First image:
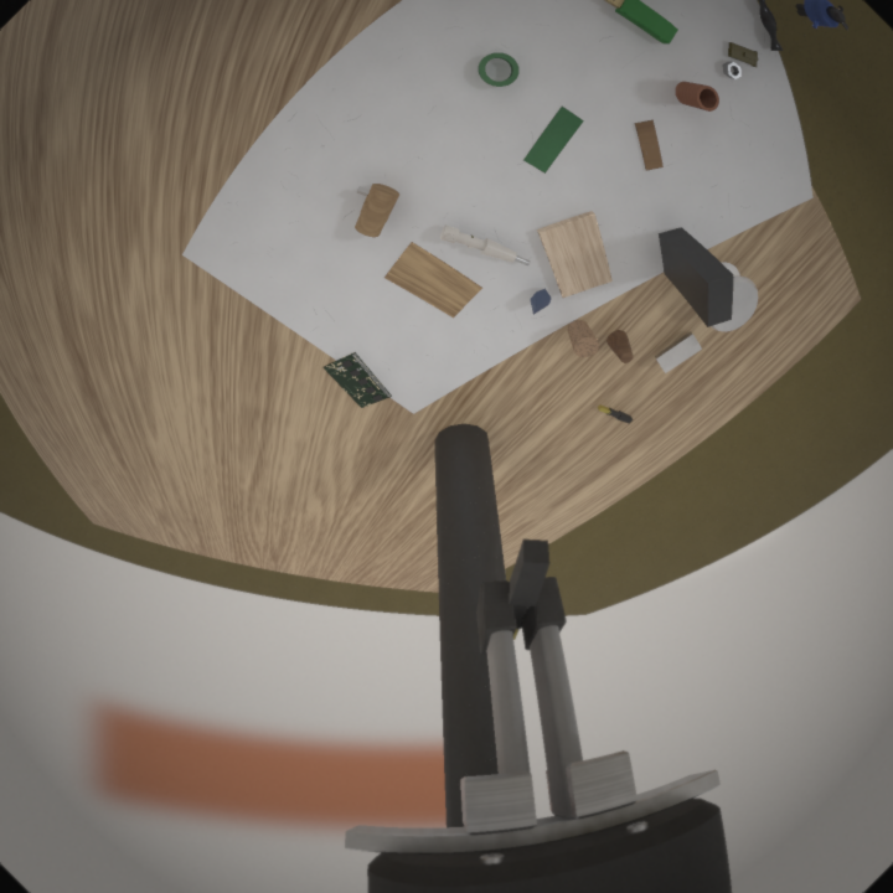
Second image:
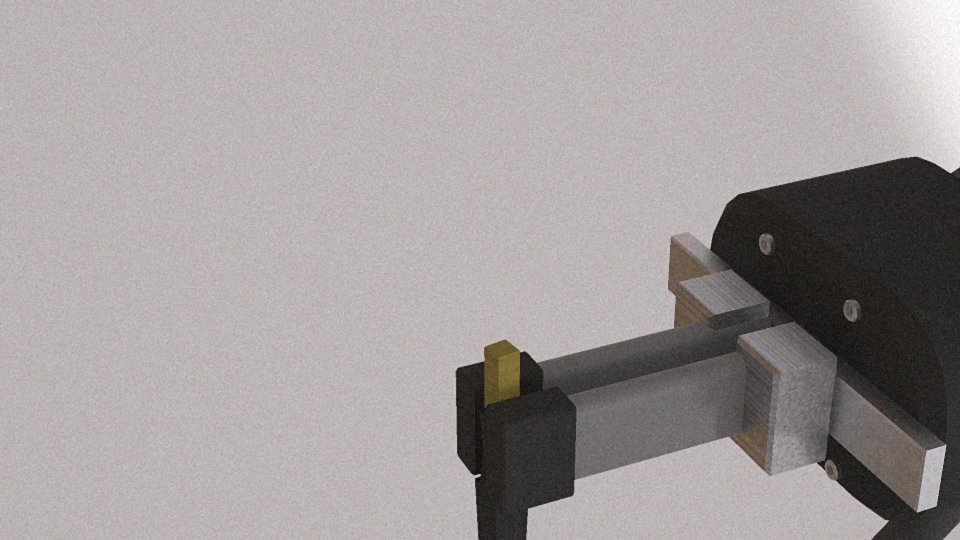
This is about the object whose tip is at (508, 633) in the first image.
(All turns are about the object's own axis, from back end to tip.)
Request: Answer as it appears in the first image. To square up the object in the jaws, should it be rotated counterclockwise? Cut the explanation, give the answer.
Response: yes
